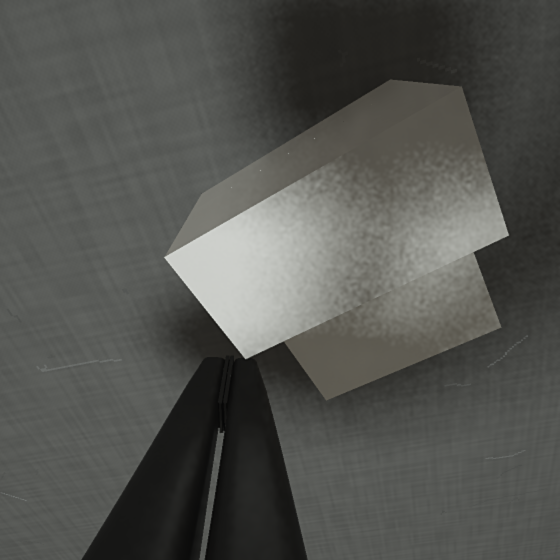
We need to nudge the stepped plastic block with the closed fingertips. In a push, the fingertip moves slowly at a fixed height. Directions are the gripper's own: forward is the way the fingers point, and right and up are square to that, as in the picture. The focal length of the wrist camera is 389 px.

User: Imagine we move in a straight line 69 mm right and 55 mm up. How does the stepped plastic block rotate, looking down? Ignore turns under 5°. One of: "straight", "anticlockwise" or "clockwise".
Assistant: straight
